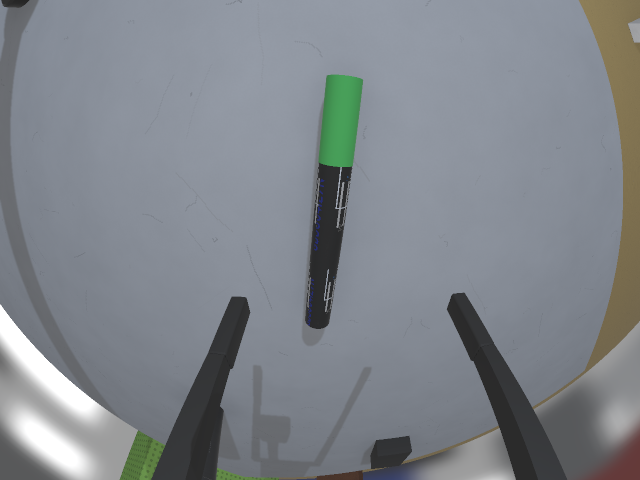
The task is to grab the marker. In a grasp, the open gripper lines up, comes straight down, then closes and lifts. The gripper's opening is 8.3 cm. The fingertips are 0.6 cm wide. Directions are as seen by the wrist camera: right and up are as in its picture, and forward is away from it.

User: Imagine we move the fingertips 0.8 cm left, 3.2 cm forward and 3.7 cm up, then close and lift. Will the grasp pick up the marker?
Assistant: Yes
